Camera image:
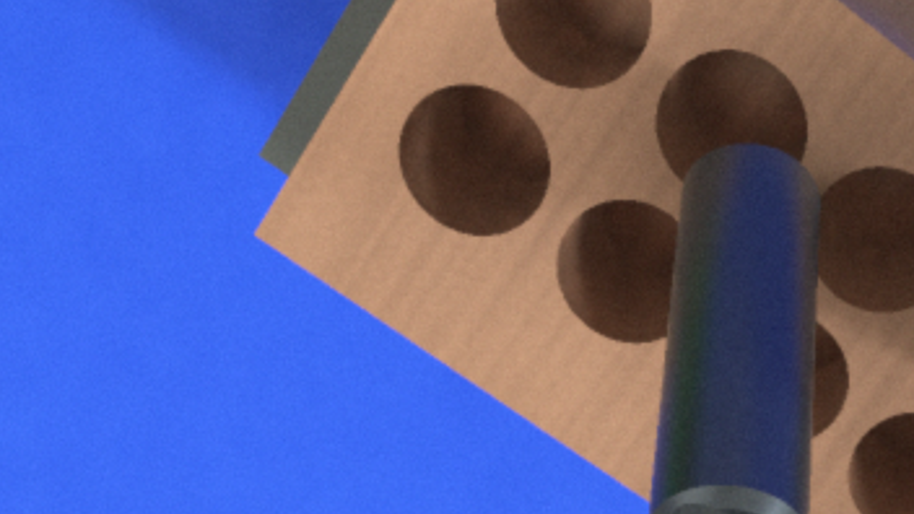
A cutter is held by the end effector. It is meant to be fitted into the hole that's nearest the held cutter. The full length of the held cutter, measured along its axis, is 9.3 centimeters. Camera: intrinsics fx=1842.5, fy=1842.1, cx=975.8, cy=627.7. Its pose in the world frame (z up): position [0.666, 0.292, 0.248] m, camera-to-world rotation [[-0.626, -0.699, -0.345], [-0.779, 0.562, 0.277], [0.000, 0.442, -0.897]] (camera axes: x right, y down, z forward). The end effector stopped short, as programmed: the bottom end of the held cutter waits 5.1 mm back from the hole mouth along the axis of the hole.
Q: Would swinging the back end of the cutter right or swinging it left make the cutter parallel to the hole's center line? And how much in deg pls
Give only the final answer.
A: Left, 2°
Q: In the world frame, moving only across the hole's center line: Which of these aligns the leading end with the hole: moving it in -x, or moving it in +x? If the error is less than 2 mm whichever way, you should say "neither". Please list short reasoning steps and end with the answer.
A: Move right ≈ -2.1 mm, along [-0.63, -0.78, 0.00]
Move down in the image ≈ -4.5 mm, along [-0.78, 0.63, 0.00]
x: -2.1 × -0.63 + -4.5 × -0.78 = 4.8 mm
So: +x
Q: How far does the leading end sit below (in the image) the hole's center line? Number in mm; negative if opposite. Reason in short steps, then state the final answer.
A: Leading end at [751, 190], hole at [731, 128]
Gap along the axis ≈ 5.1 mm
Pushed straight in, it lands at [757, 177]
Its miss has a component of 49.5 px down in the image
Scale that way ≈ 11.03 px/mm
Offset = 49.5 / 11.03 = 4.5 mm
So: 4.5
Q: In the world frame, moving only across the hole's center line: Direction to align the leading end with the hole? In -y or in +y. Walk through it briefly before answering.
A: Move right ≈ -2.1 mm, along [-0.63, -0.78, 0.00]
Move down in the image ≈ -4.5 mm, along [-0.78, 0.63, 0.00]
y: -2.1 × -0.78 + -4.5 × 0.63 = -1.2 mm
So: -y
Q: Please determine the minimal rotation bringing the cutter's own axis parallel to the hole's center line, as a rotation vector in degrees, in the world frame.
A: [16, 22, 0]
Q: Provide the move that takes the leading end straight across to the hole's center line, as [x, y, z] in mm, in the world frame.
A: [4.8, -1.2, 0.0]
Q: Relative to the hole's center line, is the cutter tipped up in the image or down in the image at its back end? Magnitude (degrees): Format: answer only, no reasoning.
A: Down, 27°
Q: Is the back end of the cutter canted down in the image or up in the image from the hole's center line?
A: Down
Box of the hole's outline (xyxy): [656, 49, 807, 203]
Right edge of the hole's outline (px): [807, 128]
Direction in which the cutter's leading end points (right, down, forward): [-0.03, -0.80, 0.60]
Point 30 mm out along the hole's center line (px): [685, 205]
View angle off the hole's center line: 13°
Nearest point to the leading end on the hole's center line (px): [725, 139]
